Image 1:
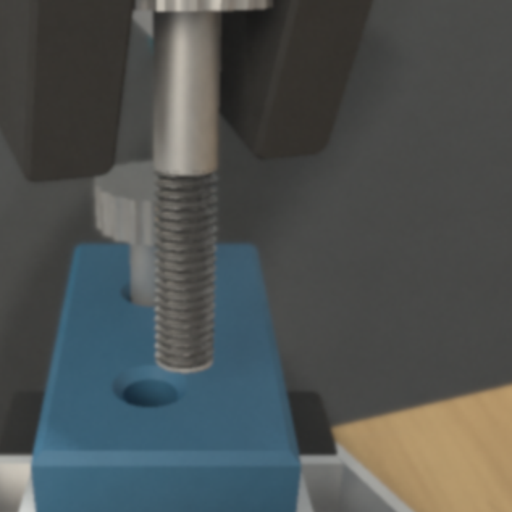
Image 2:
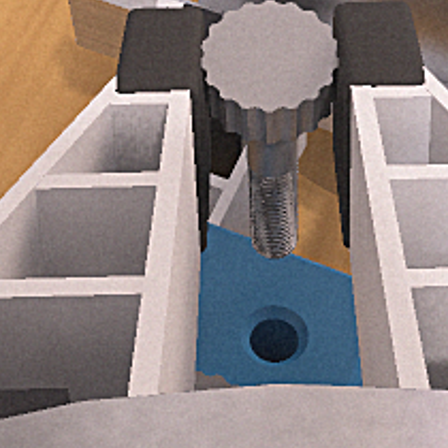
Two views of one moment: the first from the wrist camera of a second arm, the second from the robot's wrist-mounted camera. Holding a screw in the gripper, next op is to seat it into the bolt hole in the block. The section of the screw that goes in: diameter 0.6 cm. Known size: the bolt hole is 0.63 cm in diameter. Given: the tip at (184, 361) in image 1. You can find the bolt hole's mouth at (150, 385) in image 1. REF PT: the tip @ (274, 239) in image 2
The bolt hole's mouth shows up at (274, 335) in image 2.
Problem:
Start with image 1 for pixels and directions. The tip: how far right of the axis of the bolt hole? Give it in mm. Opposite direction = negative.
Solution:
+4
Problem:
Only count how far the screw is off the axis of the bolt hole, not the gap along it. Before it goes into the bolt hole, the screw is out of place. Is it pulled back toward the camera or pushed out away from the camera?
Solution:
Pulled back
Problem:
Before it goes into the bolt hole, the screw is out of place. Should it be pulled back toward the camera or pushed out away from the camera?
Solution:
Pushed out
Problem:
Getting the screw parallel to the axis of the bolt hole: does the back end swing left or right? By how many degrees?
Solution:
0 degrees
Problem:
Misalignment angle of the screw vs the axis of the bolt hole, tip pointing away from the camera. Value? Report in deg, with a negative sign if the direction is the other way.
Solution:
-7
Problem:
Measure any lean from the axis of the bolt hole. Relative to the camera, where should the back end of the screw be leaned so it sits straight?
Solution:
Toward the camera
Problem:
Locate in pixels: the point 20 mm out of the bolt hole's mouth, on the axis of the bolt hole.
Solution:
(148, 220)
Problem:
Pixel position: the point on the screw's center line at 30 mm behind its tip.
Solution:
(186, 43)
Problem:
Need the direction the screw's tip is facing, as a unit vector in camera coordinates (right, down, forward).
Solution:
[0.00, 0.90, 0.44]
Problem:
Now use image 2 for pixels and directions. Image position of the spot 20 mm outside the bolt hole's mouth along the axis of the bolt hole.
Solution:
(280, 241)
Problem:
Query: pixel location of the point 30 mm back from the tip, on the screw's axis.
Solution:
(270, 102)
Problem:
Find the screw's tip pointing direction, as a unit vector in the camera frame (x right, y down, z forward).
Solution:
[0.02, 0.65, 0.76]
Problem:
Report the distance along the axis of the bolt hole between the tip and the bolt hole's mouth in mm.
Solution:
8 mm
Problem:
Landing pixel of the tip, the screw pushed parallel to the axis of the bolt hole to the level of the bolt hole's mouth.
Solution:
(272, 276)
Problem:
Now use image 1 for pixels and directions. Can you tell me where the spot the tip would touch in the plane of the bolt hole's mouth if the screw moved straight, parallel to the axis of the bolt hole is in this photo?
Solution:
(183, 427)
